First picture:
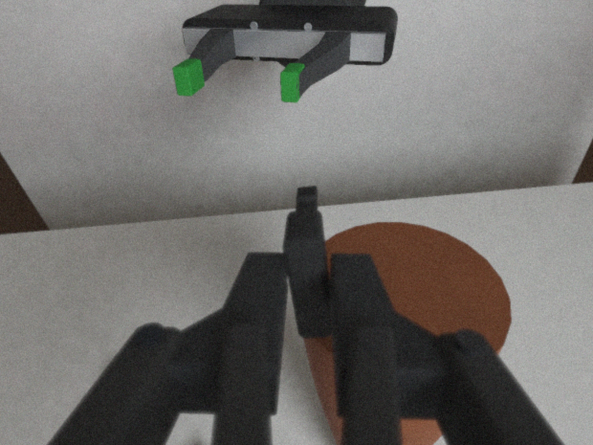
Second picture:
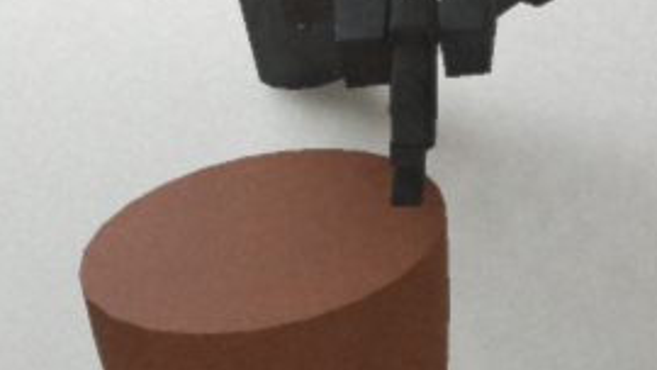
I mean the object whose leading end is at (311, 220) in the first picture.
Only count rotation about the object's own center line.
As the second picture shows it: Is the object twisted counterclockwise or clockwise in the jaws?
Clockwise
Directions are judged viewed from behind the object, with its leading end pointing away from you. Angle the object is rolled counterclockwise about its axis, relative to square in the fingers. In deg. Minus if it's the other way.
7
